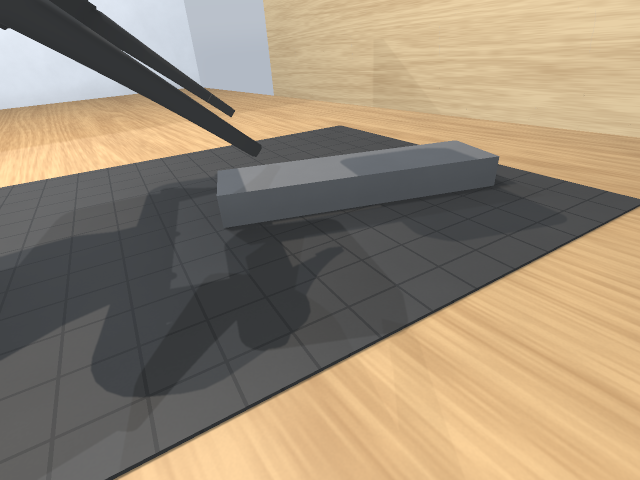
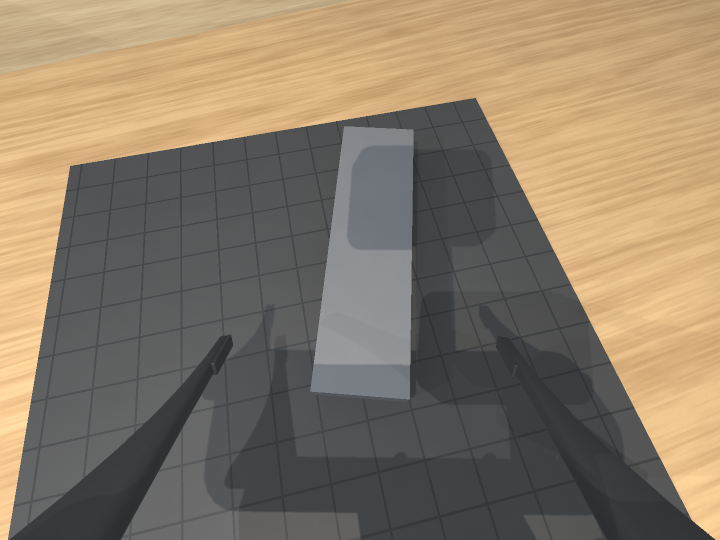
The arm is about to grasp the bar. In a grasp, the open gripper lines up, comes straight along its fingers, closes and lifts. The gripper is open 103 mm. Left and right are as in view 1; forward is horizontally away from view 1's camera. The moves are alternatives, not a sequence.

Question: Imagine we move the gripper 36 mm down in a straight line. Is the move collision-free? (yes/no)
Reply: yes

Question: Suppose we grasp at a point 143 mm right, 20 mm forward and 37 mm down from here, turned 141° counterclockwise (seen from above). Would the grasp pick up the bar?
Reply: No

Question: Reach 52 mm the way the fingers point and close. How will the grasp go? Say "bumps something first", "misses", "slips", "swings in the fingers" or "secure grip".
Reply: secure grip

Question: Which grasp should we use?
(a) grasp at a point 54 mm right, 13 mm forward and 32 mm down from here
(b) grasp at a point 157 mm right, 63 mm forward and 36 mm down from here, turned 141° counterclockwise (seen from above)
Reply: (a)

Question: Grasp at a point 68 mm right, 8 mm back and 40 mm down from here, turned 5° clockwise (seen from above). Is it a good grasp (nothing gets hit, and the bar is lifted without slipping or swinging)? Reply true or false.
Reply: true

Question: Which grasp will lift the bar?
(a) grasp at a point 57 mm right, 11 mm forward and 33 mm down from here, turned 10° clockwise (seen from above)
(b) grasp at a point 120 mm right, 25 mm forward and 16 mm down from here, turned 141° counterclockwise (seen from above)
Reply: (a)
